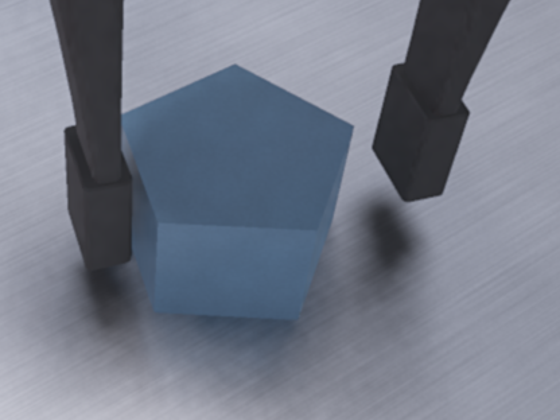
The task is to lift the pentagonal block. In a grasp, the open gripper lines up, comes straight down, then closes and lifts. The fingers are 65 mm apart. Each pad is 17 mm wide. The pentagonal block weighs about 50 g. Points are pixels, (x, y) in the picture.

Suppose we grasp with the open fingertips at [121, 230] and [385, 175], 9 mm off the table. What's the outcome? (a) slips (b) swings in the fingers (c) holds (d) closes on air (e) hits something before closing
c
